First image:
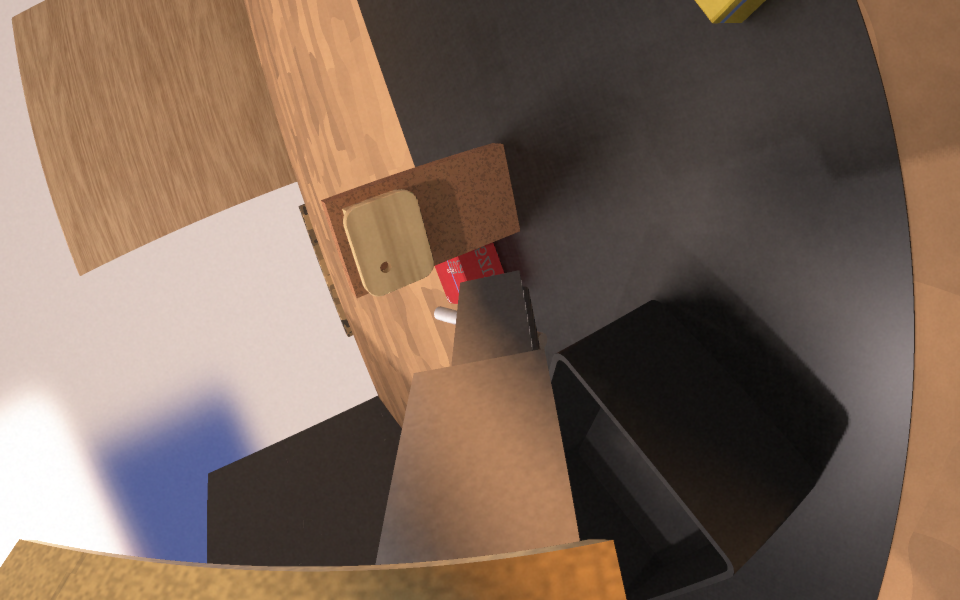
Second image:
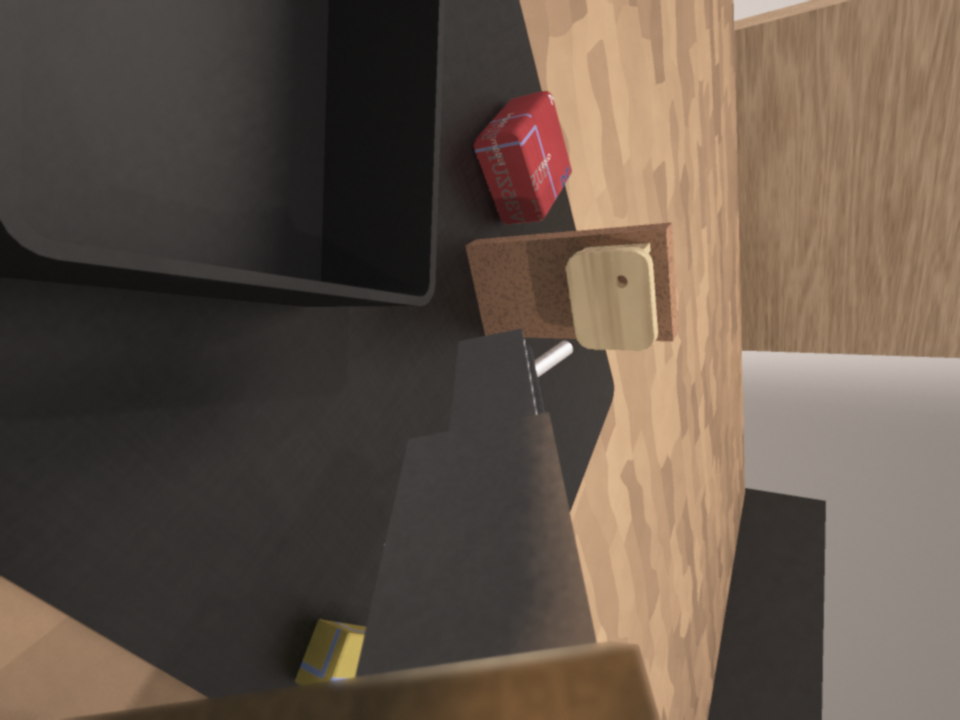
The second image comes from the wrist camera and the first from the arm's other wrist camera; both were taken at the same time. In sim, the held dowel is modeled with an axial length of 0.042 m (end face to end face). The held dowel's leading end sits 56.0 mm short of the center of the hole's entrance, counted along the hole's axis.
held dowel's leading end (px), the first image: (439, 312)
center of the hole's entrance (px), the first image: (385, 267)
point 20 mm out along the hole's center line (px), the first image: (402, 280)
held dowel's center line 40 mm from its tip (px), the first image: (537, 339)
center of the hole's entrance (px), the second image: (621, 281)
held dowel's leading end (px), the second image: (566, 347)
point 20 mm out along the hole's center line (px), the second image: (603, 301)
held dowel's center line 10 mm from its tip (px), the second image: (544, 362)
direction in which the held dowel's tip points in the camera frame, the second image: [0.71, -0.45, 0.55]
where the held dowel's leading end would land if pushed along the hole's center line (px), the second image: (623, 281)
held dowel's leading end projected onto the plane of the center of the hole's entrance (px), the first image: (384, 268)

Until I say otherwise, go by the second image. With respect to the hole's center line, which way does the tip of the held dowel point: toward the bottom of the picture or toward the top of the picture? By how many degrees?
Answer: up, 5.7°

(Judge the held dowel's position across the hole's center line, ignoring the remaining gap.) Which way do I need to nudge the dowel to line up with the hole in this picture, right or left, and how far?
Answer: Left, 1 mm

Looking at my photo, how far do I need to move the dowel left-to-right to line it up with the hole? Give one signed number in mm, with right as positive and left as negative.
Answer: -1 mm

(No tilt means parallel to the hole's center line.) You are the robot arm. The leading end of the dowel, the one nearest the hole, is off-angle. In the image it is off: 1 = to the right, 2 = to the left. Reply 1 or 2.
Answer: 1

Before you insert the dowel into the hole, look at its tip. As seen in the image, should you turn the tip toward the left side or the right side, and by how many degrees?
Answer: The left side, 15.7 degrees

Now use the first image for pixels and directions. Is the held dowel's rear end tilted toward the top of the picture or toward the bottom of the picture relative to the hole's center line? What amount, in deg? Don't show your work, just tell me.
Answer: up, 5.6°
